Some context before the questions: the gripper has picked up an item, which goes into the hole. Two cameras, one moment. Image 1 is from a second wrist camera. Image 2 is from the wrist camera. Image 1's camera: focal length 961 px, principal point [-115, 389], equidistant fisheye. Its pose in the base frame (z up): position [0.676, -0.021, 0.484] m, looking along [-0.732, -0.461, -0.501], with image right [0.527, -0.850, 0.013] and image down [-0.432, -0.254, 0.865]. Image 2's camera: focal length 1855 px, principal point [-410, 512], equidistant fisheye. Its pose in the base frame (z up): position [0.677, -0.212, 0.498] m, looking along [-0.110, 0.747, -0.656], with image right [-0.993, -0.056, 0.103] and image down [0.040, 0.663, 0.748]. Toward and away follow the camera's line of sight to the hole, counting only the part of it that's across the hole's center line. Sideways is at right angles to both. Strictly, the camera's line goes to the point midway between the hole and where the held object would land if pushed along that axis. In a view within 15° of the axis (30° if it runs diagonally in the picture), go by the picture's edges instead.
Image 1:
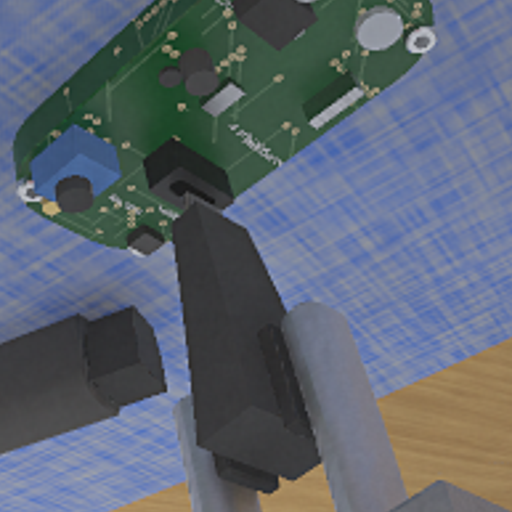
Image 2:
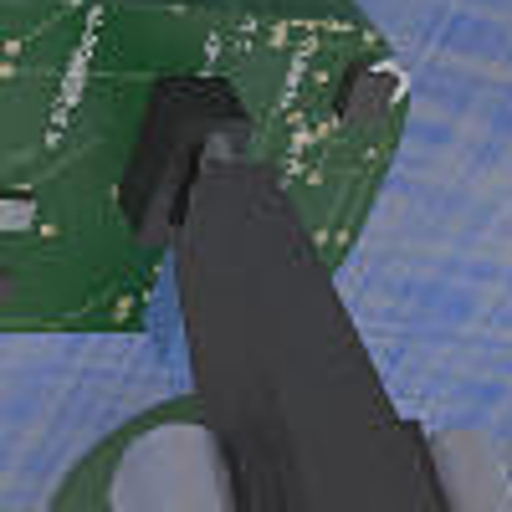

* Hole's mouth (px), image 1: [193, 195]
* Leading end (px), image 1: [201, 203]
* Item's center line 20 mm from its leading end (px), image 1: [231, 295]
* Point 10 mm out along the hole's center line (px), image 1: [206, 245]
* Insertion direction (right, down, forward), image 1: [-0.01, -0.87, 0.50]
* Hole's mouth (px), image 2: [195, 185]
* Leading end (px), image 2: [206, 168]
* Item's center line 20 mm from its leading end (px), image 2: [263, 345]
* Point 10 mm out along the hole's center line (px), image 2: [235, 263]
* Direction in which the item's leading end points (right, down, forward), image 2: [0.00, -0.80, 0.60]
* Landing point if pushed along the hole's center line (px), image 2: [204, 165]
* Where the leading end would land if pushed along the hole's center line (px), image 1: [201, 201]
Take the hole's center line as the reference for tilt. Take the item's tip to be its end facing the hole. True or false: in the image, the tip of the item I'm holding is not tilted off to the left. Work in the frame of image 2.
True
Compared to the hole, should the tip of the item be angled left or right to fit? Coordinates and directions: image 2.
Left.
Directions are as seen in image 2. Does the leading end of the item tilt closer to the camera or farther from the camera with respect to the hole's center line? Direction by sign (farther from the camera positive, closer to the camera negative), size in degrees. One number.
0
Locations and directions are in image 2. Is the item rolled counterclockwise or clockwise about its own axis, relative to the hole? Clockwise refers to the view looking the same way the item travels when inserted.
Counterclockwise
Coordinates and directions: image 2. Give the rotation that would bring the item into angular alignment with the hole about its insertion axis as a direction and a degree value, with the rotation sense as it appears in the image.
clockwise 5 deg
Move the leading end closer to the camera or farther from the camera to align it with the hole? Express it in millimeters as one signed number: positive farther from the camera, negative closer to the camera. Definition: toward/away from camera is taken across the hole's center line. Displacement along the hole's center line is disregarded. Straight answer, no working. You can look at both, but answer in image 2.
1.6
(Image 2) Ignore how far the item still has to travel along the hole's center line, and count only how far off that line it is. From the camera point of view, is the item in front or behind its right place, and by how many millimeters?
In front, 1.6 mm
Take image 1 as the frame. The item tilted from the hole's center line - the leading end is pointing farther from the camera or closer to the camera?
Farther
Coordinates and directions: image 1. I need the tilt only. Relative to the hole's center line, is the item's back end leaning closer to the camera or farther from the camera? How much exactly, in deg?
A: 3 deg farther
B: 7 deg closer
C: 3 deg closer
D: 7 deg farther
B
